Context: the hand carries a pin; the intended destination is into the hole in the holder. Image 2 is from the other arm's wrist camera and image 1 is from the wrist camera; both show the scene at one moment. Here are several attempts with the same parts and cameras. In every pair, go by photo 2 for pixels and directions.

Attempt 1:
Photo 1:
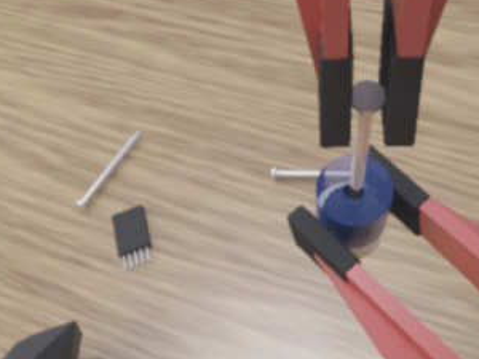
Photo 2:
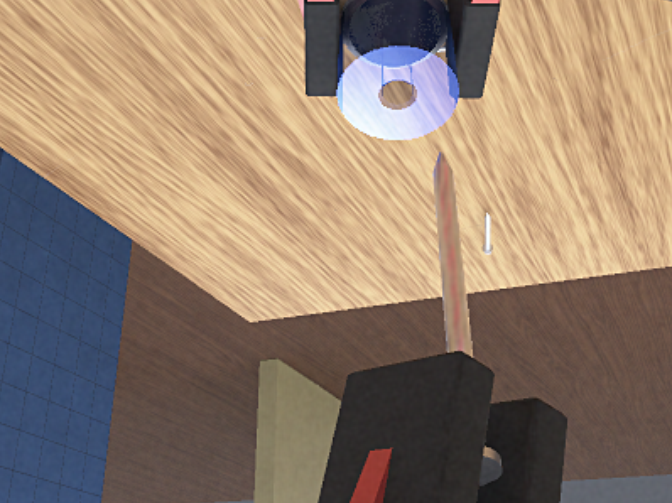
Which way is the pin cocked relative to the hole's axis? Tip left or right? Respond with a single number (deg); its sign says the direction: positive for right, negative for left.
0

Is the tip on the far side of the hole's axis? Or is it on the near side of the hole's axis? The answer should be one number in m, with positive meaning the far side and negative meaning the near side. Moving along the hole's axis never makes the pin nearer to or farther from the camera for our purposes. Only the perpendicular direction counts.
-0.0039
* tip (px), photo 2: [441, 152]
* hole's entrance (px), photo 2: [397, 94]
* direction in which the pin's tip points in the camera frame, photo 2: [0.04, -0.65, 0.76]

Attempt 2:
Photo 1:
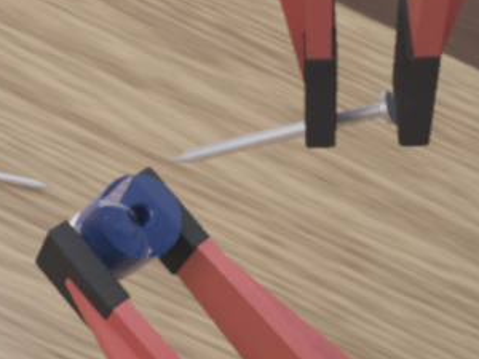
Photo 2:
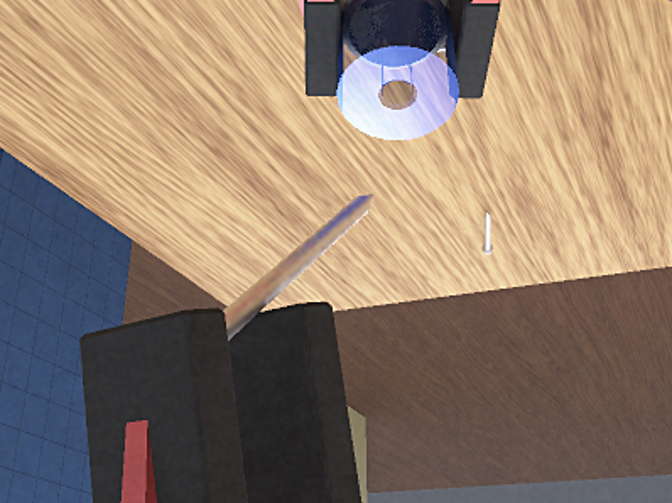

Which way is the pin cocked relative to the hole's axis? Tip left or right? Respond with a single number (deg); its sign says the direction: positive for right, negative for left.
23

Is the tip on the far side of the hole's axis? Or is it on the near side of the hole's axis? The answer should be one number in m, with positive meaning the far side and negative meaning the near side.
0.0042
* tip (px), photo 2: [372, 195]
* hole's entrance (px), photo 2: [397, 94]
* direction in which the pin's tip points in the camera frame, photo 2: [0.45, -0.28, 0.85]

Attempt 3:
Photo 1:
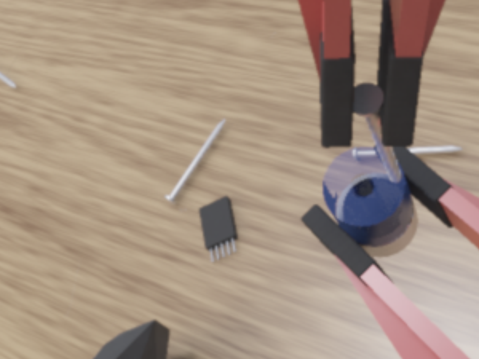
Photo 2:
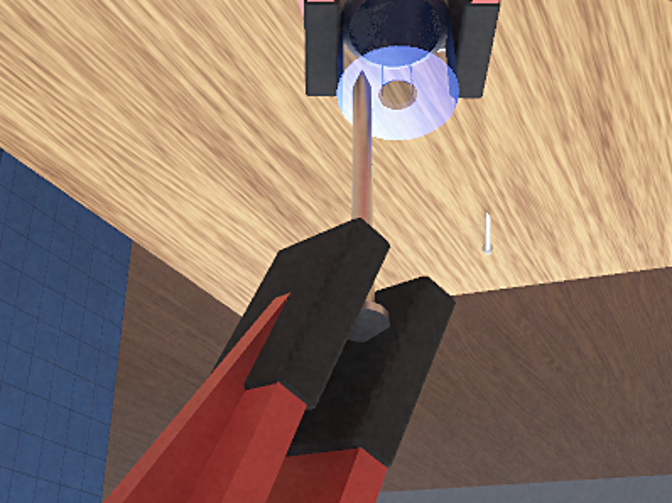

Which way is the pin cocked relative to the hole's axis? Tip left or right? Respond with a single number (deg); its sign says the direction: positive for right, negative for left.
0

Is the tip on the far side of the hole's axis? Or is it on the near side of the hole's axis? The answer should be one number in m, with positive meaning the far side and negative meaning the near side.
-0.0053
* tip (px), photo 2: [361, 71]
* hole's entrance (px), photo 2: [397, 94]
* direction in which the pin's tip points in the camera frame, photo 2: [0.04, -0.65, 0.76]
